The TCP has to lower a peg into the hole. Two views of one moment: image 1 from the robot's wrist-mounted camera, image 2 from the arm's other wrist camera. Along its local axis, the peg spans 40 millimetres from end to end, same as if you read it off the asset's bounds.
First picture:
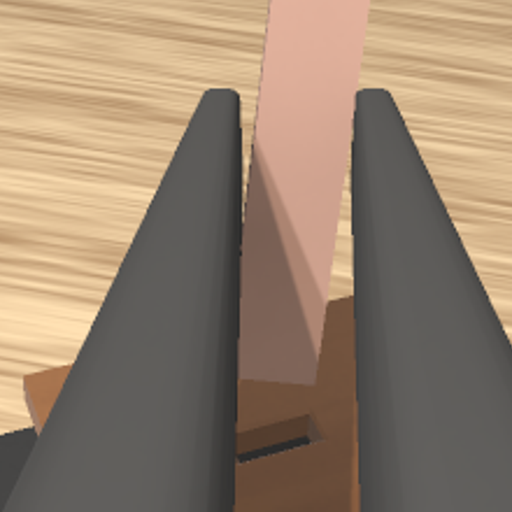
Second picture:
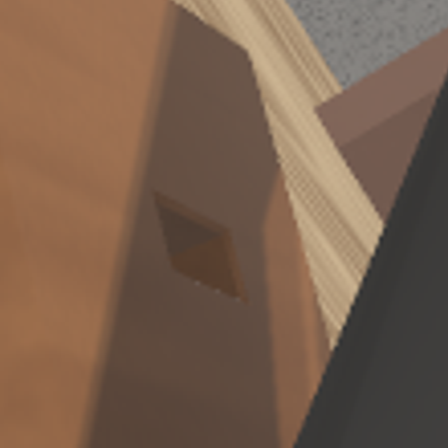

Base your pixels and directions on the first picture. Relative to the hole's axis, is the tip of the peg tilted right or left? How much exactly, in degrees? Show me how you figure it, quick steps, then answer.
Tip at (270, 372)
30 mm back along its center line: (311, 58)
If it were straight, that would be at (287, 102)
The difference has a component of 21.4 px right
At about 12.3 px/mm, that's 21.4 / 12.3 = 1.7 mm
Its back end leans asin(1.7 / 30) = 3° that way, so its tip points left
Final answer: left, 3°
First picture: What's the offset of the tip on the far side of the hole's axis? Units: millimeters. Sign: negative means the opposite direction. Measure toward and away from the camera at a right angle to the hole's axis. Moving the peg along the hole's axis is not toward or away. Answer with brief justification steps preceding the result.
The first picture: tip at (270, 372), hole at (275, 435)
The second picture: tip at (356, 178), hole at (201, 248)
Let g be the gap along the axis, d the offset away from the first picture's camera, and s the offset to the right in the first picture
s ≈ -0.9 mm
In the first picture it looks 5.5 mm out along the axis: 0.67 g + 0.74 d = 5.5
In the second picture it looks 7.9 mm out along the axis: 0.95 g + 0.22 d + 0.23 s = 7.9
Solving: g = 8.6 mm, d = -0.4 mm
Final answer: -0.4
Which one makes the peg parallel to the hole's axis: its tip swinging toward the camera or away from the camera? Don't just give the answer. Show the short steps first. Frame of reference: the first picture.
Tip at (270, 372)
30 mm back along its center line: (311, 58)
If it were straight, that would be at (287, 102)
The difference has a component of 58.6 px away from the camera
At about 6.95 px/mm, that's 58.6 / 6.95 = 8.4 mm
Its back end leans asin(8.4 / 30) = 16° that way, so its tip points toward the camera
Final answer: away
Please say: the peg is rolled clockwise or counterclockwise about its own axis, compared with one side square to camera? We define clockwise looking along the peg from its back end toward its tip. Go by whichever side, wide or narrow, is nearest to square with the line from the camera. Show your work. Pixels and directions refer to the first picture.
Across its tip, its midline runs from (225, 368) to (314, 376)
Square to the camera, that would run from (226, 367) to (314, 378)
So it's rolled about 5° counterclockwise
Final answer: counterclockwise
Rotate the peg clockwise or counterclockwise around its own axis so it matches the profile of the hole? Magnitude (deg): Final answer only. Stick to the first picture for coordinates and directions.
counterclockwise, 22°
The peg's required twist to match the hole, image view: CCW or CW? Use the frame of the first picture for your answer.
CCW
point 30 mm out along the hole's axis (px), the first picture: (292, 186)
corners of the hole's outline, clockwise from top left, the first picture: (226, 433), (309, 411), (324, 437), (239, 460)
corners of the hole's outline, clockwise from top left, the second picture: (156, 196), (228, 232), (245, 297), (174, 265)
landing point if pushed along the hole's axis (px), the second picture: (193, 244)
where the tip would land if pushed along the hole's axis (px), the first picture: (265, 438)
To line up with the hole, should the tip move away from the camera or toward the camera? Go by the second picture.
away
